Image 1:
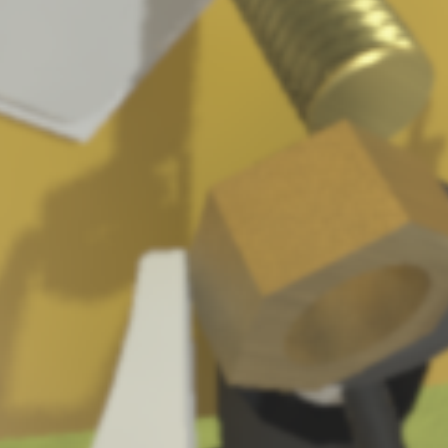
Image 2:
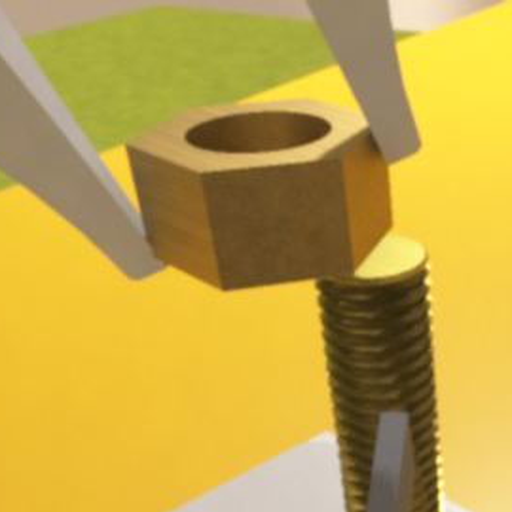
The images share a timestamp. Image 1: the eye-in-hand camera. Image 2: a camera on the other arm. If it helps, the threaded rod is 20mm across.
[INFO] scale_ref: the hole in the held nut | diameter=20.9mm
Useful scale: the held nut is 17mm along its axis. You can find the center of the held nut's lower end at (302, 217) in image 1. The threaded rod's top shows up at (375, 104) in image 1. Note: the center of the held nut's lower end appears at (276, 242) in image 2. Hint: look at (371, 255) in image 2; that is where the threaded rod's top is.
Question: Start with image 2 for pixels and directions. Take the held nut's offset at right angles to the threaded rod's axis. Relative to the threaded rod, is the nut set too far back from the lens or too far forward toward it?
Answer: Too far forward toward the lens, 8 mm.
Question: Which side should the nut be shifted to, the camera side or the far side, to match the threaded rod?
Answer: The far side, 8 mm.
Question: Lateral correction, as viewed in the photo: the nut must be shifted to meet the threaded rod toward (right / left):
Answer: Right
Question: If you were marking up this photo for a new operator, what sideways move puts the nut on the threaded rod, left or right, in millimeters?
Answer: Right, 15 mm
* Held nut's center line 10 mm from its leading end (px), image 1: (334, 274)
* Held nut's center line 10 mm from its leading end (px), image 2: (266, 178)
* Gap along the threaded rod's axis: 7 mm
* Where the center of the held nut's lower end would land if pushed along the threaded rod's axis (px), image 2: (282, 283)
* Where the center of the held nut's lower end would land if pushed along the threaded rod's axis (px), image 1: (282, 180)
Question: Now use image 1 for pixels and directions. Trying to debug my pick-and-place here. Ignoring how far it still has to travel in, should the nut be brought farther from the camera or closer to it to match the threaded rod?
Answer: Closer
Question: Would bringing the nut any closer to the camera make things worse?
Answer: No
